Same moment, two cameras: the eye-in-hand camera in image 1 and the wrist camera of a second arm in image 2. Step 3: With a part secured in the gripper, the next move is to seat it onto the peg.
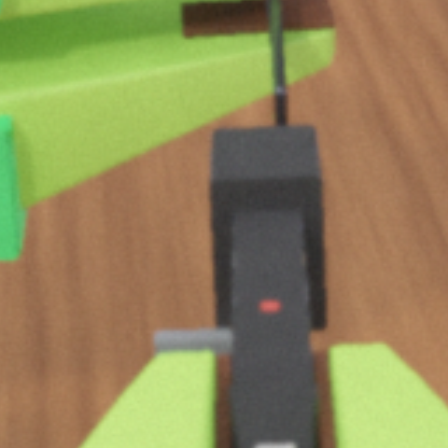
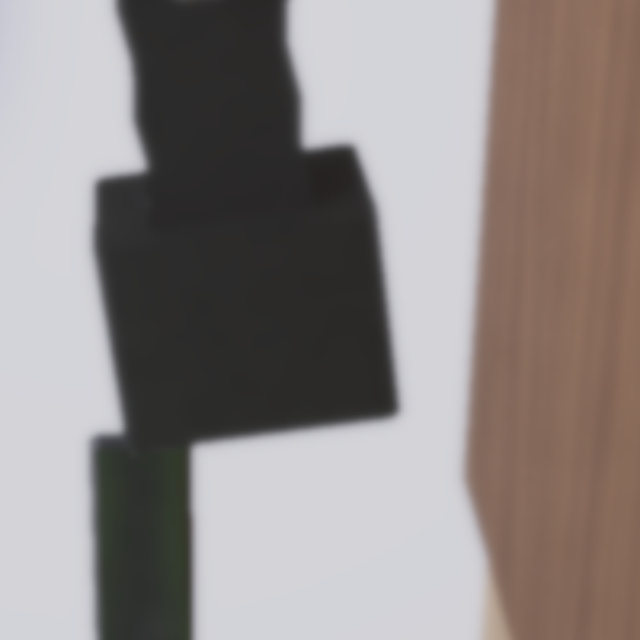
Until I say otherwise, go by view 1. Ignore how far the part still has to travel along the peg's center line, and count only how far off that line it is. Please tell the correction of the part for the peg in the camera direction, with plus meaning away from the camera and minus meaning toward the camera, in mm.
-7.0 mm
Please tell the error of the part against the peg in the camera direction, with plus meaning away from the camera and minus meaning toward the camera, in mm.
+7.0 mm
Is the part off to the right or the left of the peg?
It's off to the left.
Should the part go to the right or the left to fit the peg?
It should go to the right.
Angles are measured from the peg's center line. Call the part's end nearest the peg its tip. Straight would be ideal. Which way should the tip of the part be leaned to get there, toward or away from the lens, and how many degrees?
Toward the lens, 7.2°
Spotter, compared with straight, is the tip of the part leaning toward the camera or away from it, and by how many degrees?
Away from the camera, 7.2°
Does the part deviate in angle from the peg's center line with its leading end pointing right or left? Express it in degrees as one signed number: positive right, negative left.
+0.1
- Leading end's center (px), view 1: [266, 197]
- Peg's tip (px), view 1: [281, 117]
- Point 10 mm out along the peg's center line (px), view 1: [284, 168]
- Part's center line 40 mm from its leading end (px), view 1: [274, 423]
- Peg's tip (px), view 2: [140, 434]
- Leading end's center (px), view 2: [257, 390]
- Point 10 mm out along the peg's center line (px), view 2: [137, 287]
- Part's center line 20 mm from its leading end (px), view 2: [213, 78]
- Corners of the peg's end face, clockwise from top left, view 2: [88, 429], [192, 427], [193, 440], [87, 442]
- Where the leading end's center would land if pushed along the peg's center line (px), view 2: [257, 449]
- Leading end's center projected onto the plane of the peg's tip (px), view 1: [265, 177]
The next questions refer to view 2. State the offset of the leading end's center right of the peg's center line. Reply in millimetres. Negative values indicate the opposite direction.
+7.1
